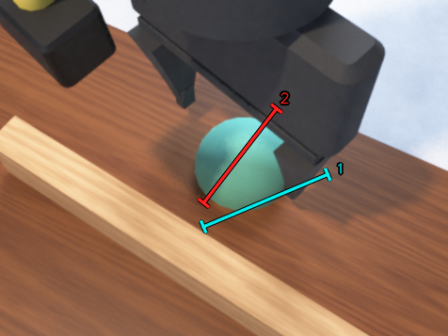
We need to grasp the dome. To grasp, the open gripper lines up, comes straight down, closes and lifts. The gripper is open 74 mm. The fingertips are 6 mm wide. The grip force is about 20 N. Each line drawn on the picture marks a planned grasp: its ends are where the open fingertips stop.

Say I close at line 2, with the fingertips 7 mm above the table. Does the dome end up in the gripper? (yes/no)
yes
